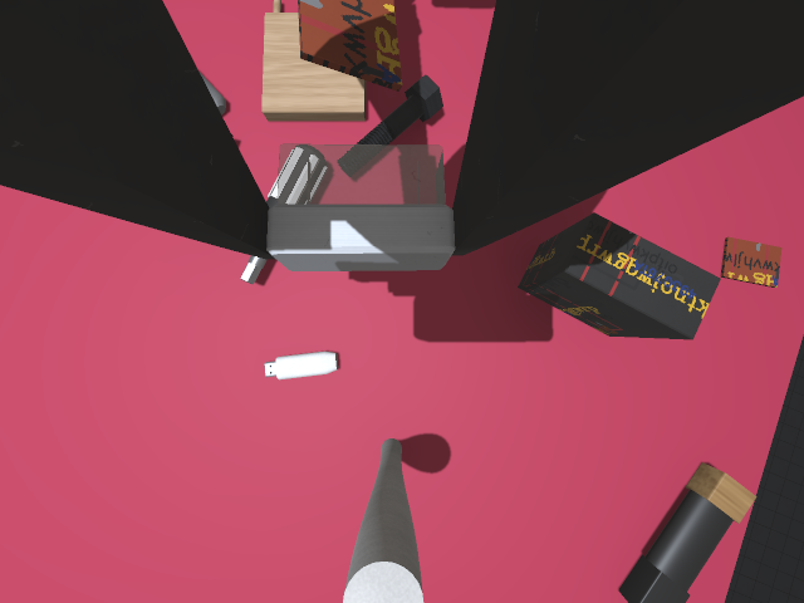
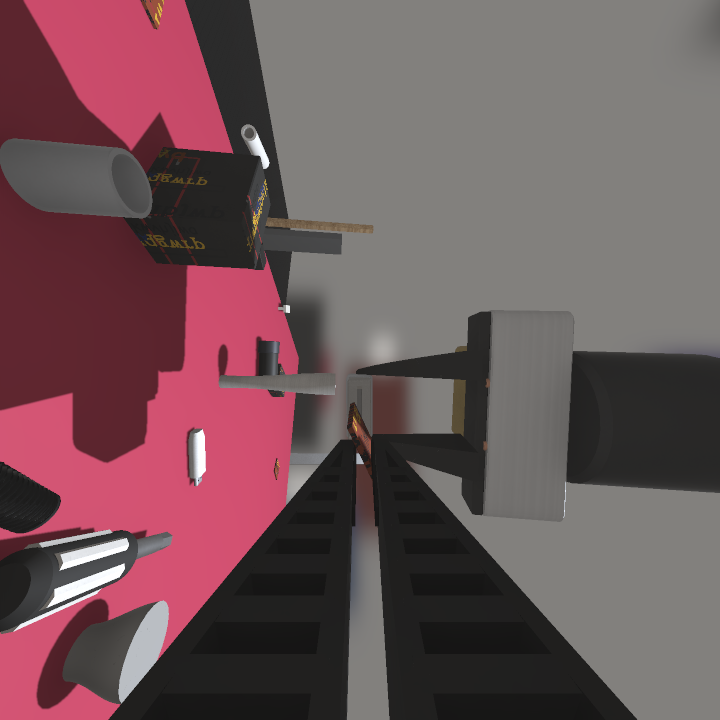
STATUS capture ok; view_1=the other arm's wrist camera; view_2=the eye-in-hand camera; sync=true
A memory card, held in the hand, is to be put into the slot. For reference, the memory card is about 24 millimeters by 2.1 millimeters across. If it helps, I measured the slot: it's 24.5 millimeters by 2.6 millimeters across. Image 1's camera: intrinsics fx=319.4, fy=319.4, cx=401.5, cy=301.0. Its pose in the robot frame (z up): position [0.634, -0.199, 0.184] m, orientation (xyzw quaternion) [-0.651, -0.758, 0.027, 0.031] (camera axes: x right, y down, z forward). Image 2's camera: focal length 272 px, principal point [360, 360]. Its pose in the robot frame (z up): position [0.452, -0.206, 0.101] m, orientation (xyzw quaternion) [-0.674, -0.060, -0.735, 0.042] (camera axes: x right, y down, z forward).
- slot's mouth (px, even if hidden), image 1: [364, 161]
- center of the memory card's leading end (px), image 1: [354, 73]
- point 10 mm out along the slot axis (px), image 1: [363, 121]
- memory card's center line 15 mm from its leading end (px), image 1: [350, 19]
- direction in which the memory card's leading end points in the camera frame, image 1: [0.09, 0.98, -0.16]
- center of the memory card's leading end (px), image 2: [363, 426]
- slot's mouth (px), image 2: [359, 411]
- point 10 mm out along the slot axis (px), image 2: [359, 416]
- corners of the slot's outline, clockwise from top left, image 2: [356, 388], [361, 388], [361, 434], [356, 434]
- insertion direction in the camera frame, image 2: [0.00, -0.03, 1.00]
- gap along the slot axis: 20.9 mm
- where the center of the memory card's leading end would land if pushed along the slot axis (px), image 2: [362, 415]
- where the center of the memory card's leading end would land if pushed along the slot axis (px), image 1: [354, 155]

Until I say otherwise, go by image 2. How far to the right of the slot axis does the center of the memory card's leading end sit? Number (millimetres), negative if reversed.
1.9

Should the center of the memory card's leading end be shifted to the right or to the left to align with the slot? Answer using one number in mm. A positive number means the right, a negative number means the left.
-1.9

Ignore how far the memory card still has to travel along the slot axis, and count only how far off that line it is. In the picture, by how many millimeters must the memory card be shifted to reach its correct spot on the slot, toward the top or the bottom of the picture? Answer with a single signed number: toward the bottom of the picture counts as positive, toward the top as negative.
-2.0 mm

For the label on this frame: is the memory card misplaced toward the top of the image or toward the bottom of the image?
Bottom

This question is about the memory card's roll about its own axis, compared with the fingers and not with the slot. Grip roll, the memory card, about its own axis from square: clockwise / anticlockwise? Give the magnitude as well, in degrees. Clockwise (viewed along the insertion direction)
anticlockwise, 25°

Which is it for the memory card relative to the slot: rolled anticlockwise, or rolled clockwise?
anticlockwise
